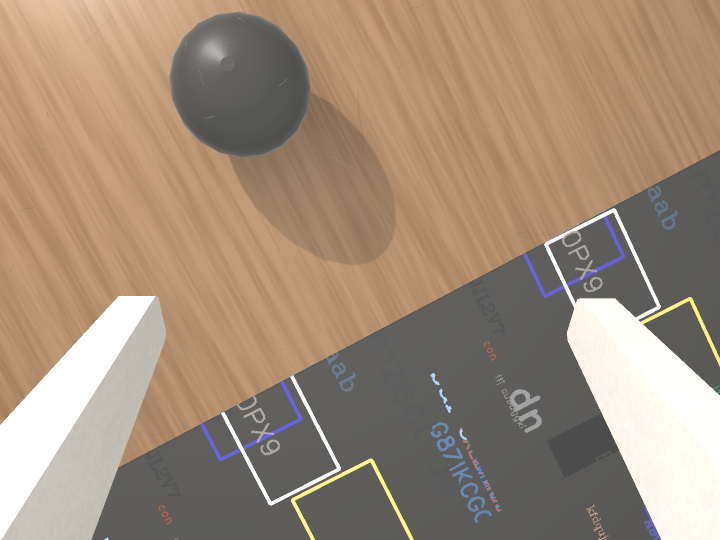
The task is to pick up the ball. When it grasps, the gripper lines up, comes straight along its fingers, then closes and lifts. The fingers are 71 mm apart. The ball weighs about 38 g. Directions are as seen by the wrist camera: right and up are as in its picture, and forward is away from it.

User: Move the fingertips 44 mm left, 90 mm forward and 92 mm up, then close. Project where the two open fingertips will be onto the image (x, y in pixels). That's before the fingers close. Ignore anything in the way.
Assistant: (133, 24) and (340, 30)

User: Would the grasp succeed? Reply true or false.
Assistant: false
